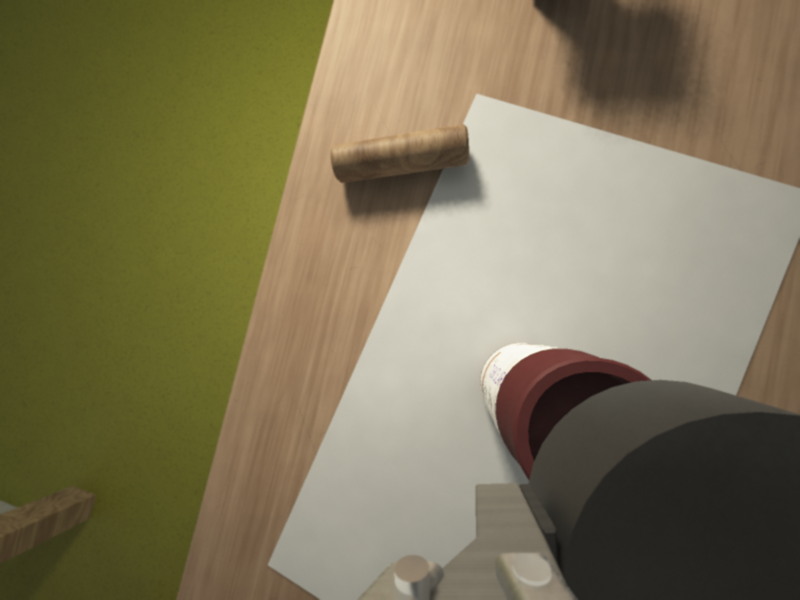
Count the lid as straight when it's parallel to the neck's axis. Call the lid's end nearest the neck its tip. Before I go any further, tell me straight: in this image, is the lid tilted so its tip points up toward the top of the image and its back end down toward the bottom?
Yes
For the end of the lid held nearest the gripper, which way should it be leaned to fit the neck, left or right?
left
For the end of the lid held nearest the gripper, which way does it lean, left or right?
right
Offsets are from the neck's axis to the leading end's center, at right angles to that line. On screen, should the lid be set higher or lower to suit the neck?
higher
